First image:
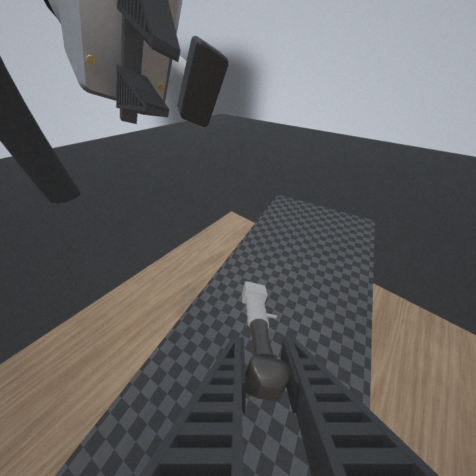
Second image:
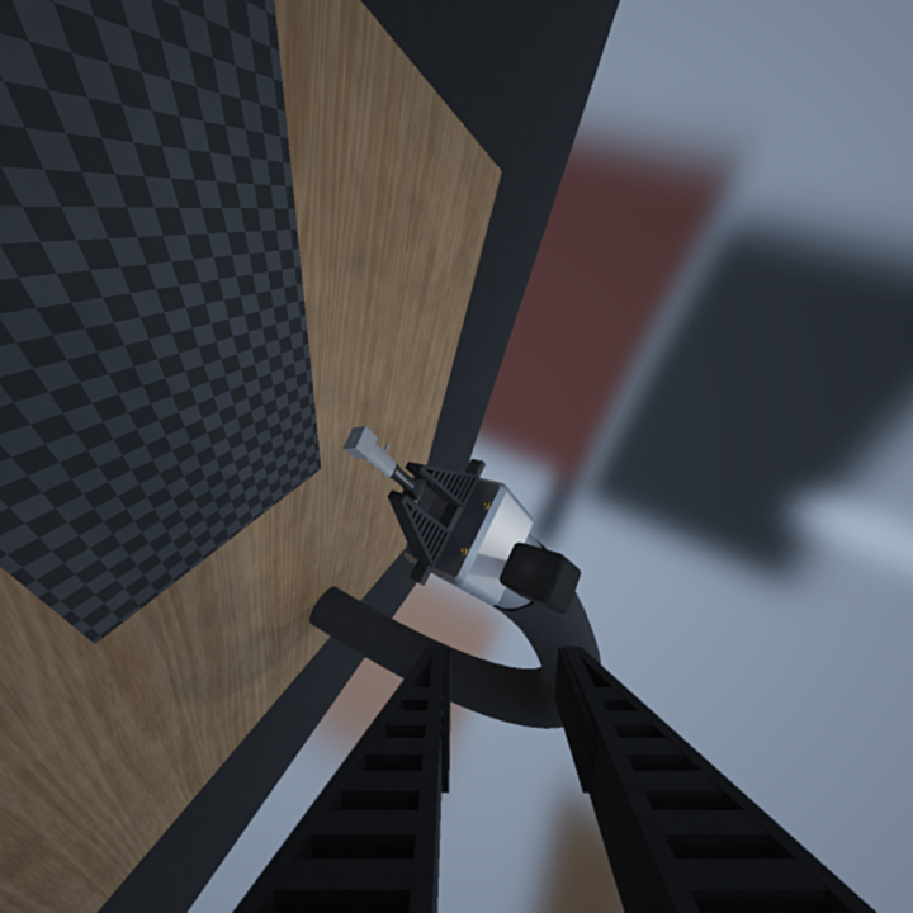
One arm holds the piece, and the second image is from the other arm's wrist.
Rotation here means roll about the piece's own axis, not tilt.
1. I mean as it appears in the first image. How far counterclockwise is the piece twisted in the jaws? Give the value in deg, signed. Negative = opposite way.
-14
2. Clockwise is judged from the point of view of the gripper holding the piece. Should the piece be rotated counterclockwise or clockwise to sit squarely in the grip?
counterclockwise
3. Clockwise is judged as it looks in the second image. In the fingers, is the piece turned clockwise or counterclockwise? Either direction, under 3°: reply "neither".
counterclockwise
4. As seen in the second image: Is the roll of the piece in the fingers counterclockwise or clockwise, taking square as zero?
counterclockwise
